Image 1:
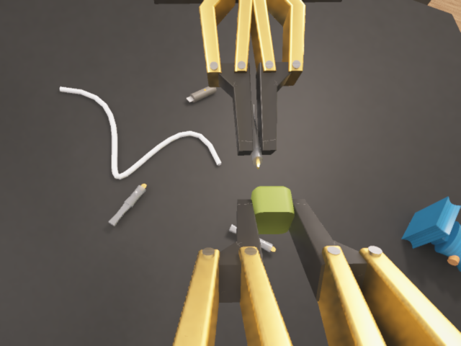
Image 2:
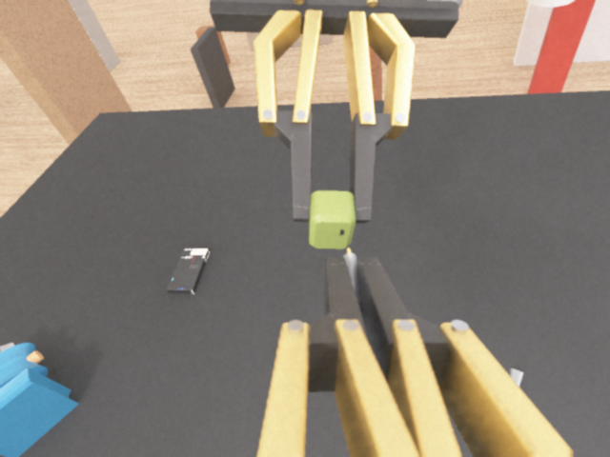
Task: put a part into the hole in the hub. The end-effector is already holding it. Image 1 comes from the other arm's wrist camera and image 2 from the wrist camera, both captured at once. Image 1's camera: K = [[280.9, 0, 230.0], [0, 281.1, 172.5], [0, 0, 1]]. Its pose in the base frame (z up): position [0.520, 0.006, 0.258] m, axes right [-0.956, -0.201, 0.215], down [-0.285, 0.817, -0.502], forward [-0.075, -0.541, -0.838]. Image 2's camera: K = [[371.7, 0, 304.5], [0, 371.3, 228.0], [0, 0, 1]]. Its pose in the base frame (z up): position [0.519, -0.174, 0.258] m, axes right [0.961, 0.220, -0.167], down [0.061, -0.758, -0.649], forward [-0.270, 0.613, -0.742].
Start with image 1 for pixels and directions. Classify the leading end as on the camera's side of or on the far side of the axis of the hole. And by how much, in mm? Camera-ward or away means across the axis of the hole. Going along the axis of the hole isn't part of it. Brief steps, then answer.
Image 1: leading end at [258, 167], hole at [261, 194]
Image 2: leading end at [348, 249], hole at [342, 232]
Let g be the gap along the axis, d the offset away from image 1's camera, and s the offset to the right in image 1
s ≈ -0.1 mm
In image 1 it looks 14.3 mm out along the axis: 0.85 g - 0.52 d = 14.3
In image 2 it looks 7.0 mm out along the axis: 0.82 g + 0.55 d - 0.17 s = 7.0
Solving: g = 12.9 mm, d = -6.5 mm
Final answer: Camera's side, 6.5 mm
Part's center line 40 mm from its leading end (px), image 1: [252, 116]
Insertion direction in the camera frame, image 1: [0.02, 0.81, -0.59]
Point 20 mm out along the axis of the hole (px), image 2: [344, 271]
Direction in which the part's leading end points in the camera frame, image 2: [-0.02, -0.81, 0.59]
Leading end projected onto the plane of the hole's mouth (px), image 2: [346, 224]
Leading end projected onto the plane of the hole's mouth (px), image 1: [260, 187]
